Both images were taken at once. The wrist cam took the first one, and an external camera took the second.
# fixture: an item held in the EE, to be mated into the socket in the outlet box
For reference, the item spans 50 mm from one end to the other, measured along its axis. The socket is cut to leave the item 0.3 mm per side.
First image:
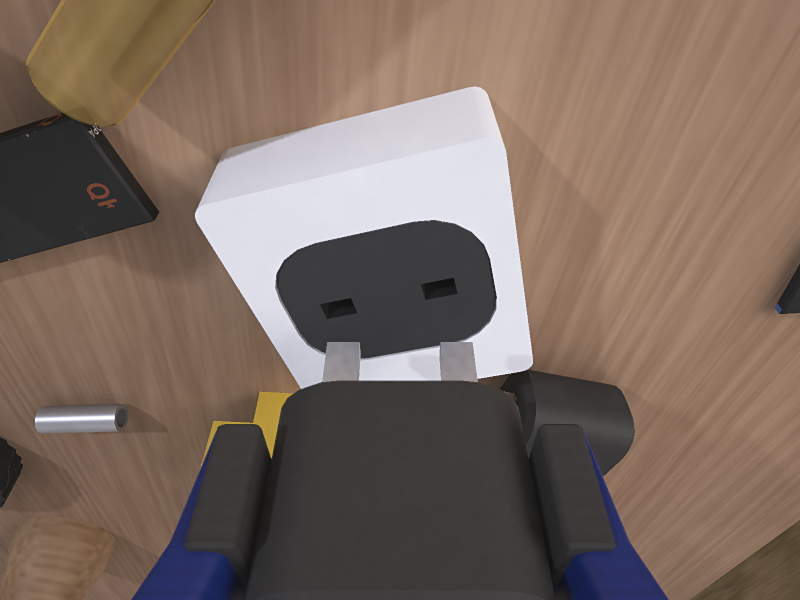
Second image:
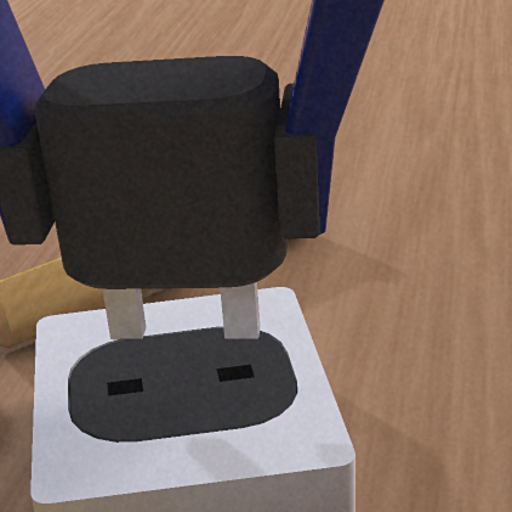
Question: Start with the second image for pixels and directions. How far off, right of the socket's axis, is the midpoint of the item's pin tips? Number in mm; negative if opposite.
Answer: +2
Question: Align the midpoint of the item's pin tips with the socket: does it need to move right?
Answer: No
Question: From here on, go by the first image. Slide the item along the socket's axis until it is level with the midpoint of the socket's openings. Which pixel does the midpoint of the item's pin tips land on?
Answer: (399, 305)
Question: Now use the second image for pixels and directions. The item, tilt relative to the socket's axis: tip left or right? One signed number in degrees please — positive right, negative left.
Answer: +0.9
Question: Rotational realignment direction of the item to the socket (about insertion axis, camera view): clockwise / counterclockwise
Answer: counterclockwise
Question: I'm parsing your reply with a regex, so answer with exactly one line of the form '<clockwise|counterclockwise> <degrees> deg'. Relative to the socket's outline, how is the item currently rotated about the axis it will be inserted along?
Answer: clockwise 14.3 deg
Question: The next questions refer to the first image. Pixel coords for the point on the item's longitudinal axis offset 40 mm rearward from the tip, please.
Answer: (399, 556)
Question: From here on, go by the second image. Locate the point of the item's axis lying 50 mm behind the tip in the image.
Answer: (154, 81)
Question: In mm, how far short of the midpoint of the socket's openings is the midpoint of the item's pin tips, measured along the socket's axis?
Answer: 12 mm
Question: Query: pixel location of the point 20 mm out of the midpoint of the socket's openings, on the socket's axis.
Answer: (170, 292)
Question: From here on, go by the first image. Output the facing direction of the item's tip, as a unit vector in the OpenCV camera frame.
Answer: [0.00, -0.69, 0.72]
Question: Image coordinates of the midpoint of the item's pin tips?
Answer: (399, 346)
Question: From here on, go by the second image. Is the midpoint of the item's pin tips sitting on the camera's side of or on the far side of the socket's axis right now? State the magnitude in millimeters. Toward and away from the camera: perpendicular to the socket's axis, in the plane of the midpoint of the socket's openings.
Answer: Camera's side, 2 mm
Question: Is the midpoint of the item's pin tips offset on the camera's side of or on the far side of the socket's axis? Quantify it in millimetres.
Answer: Camera's side, 2 mm
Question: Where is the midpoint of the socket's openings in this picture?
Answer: (180, 380)
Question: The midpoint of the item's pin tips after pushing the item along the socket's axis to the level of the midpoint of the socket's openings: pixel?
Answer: (190, 385)
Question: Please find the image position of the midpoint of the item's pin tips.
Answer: (185, 335)
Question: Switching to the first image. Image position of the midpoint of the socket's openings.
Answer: (388, 299)
